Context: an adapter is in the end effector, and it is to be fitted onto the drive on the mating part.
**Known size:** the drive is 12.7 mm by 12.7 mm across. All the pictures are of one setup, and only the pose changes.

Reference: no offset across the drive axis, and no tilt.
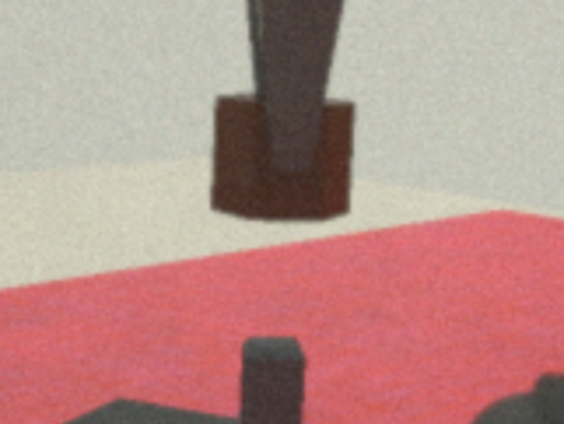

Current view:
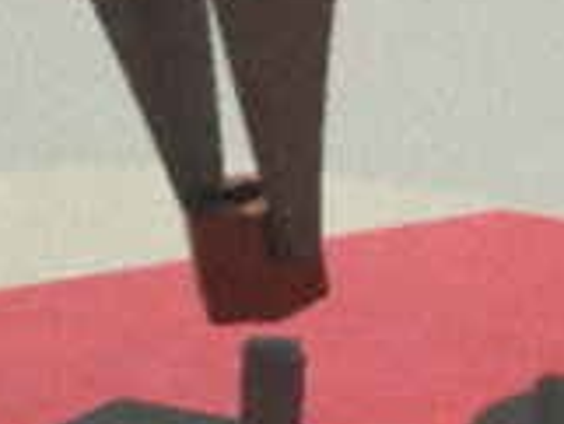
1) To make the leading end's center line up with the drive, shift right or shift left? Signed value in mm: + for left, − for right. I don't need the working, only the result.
-3

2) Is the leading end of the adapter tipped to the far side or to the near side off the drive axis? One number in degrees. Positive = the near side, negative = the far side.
-10.0

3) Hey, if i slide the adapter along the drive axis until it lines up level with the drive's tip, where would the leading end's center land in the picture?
(262, 340)

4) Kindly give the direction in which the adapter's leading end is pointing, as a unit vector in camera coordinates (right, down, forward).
[0.13, 0.95, 0.27]

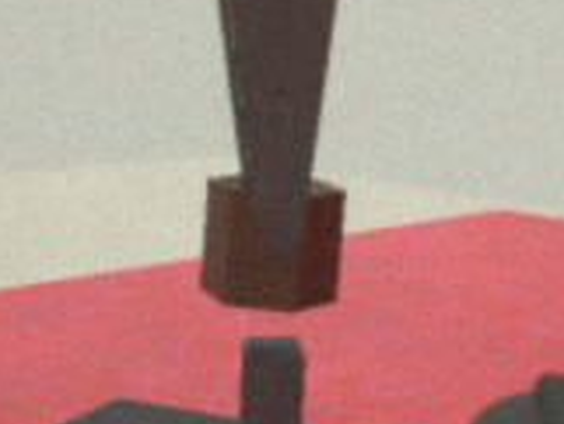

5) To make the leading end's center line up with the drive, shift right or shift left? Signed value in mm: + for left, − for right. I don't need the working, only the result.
-2

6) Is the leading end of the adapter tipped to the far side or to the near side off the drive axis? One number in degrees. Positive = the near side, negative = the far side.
-1.2

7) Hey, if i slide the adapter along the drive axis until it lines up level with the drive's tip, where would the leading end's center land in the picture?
(265, 341)

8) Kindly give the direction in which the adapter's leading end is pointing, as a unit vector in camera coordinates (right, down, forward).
[-0.09, 0.99, 0.10]

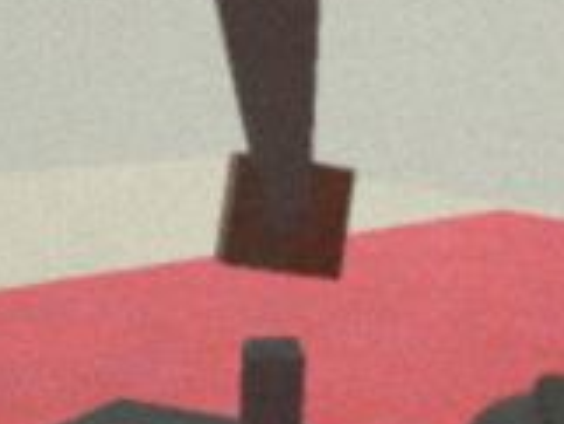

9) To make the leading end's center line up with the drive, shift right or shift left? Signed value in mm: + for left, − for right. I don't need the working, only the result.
0

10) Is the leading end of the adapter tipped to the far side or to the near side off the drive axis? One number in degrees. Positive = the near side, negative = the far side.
9.8

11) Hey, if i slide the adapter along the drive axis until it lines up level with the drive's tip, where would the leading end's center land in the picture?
(272, 333)

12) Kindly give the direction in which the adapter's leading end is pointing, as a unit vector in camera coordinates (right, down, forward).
[-0.14, 0.99, -0.10]

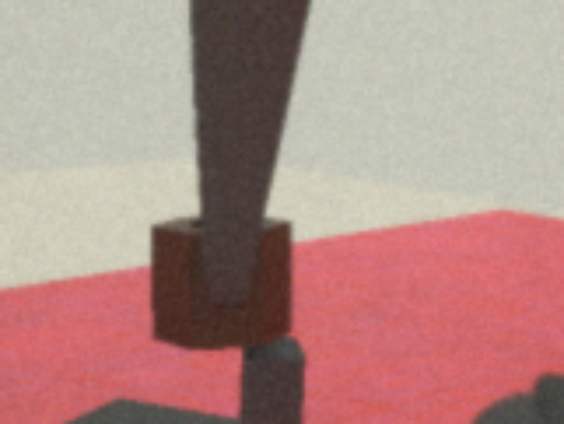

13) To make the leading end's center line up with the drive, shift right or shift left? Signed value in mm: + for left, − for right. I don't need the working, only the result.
-11

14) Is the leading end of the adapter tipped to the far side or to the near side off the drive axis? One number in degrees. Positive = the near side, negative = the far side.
1.9

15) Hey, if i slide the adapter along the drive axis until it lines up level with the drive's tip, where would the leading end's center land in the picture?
(223, 341)

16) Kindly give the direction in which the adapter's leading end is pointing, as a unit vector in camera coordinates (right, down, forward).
[0.00, 1.00, 0.06]

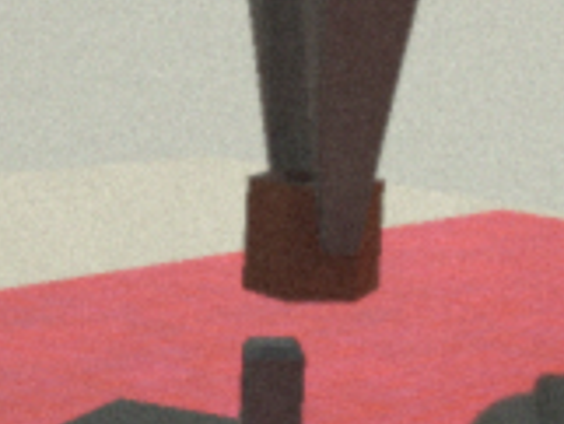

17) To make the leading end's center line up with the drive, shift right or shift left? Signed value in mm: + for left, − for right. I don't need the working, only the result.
7

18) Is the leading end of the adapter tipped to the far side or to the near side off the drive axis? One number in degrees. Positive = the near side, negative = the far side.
0.0

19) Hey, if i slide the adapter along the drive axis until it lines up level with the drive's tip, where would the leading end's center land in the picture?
(308, 342)

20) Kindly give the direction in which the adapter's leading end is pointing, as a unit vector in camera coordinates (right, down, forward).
[-0.06, 0.99, 0.08]

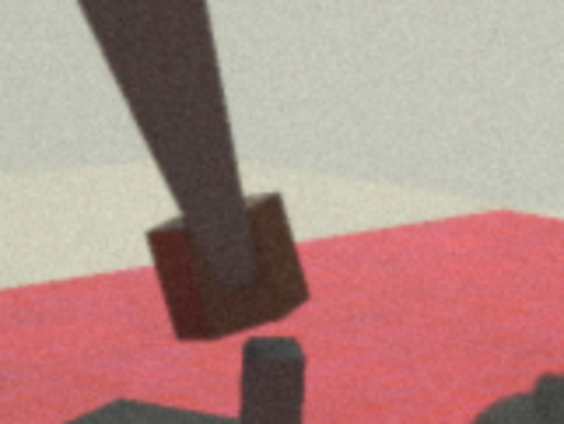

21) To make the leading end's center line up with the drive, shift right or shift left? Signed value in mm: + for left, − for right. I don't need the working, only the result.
-6

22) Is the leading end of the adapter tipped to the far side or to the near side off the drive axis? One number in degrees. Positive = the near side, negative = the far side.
2.4

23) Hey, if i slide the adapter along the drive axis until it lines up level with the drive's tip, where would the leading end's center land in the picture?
(243, 341)

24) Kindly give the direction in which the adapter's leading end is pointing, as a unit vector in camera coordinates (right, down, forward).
[0.27, 0.96, 0.08]

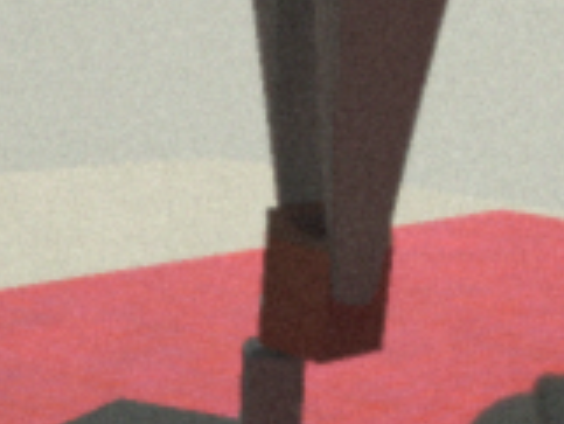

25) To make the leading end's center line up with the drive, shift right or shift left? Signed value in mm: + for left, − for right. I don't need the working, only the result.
9

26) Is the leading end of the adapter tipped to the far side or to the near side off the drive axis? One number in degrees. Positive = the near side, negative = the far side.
-12.9

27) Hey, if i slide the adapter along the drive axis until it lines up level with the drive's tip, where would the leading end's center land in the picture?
(318, 350)

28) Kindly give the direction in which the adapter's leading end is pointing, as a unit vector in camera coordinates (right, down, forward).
[-0.11, 0.95, 0.30]
